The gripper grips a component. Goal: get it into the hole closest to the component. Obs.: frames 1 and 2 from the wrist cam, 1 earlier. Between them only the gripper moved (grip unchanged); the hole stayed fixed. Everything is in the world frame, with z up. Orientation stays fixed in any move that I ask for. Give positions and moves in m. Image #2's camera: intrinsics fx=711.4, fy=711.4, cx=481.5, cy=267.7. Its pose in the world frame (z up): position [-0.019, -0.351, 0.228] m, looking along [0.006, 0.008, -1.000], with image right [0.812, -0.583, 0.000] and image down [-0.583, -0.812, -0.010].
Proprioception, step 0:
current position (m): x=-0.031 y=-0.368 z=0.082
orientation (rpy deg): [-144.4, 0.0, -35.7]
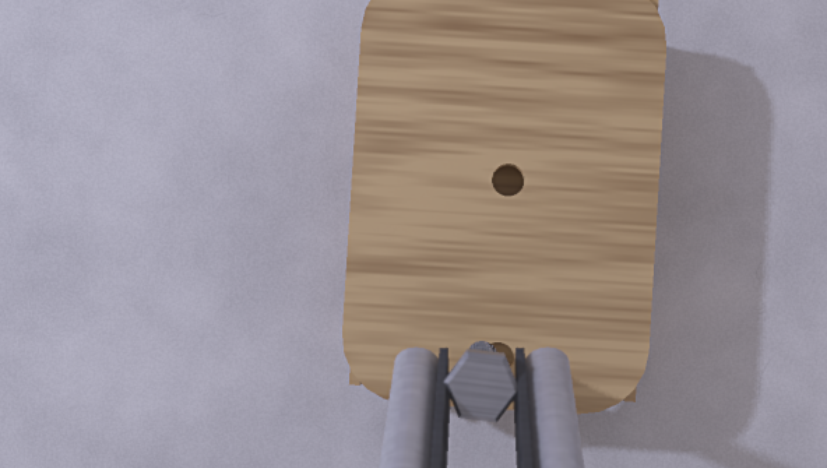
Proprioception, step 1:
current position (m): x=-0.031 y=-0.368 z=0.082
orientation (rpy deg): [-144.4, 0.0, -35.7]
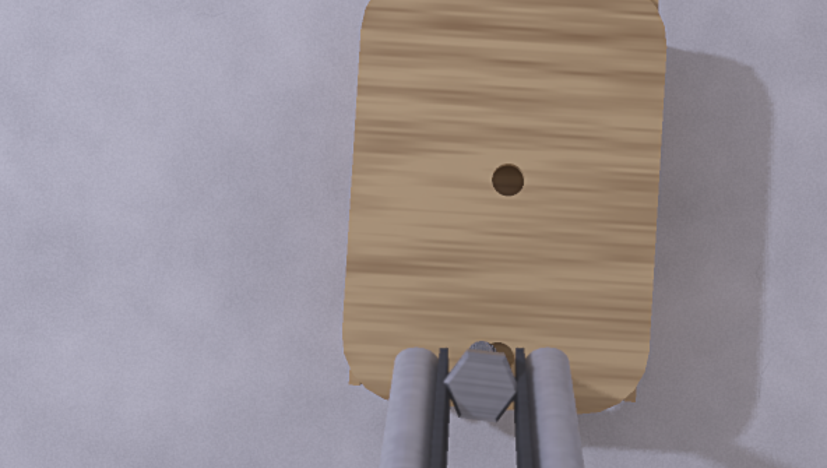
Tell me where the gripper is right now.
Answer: x=-0.031 y=-0.368 z=0.082
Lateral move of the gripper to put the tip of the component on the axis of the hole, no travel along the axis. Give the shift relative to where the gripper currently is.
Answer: x=0.003 y=-0.004 z=0.000
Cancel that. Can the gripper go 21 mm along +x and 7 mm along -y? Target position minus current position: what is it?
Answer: x=0.021 y=-0.007 z=0.000
